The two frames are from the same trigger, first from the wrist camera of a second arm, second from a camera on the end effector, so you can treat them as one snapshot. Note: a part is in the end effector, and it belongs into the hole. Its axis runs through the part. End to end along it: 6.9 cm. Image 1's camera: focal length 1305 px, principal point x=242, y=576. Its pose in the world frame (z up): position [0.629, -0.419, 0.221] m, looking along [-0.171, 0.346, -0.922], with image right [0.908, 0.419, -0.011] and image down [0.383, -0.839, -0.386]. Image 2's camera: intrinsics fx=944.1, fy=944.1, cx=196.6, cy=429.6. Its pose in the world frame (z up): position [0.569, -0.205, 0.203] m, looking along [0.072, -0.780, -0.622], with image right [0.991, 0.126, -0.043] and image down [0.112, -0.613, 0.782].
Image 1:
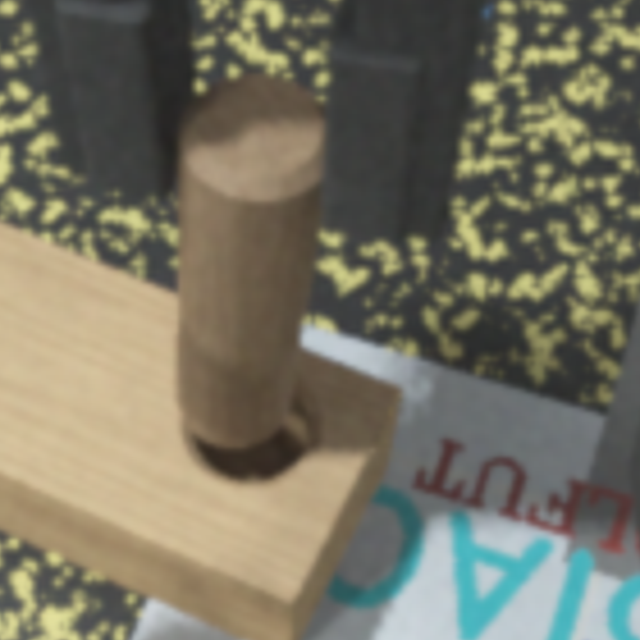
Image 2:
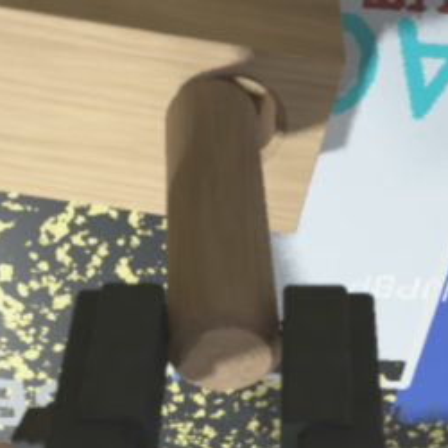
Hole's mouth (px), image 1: x=251, y=423
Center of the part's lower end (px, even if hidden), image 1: x=232, y=402
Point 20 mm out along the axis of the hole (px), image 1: x=251, y=359
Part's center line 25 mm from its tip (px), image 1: x=240, y=322
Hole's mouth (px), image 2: x=230, y=125
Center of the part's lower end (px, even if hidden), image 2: x=210, y=115
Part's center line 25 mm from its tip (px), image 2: x=215, y=191
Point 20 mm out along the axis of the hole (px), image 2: x=228, y=184
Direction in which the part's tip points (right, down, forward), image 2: [-0.03, -0.79, 0.62]
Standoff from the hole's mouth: 0.7 mm
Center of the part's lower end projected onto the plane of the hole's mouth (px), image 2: x=210, y=114
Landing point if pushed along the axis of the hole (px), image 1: x=232, y=404
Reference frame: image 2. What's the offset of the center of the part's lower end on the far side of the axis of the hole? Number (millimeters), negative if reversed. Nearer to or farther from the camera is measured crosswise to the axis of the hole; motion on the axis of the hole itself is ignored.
-2.5
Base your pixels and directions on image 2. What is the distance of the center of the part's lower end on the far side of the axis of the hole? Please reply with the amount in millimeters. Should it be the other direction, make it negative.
-2.5
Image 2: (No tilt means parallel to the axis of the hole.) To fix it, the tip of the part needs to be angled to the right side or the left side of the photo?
It needs to be angled to the right side.
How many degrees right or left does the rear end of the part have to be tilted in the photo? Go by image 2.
4° left.
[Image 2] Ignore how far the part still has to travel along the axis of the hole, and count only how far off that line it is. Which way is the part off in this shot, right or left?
It's off to the left.
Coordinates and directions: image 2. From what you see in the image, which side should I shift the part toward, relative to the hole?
The right
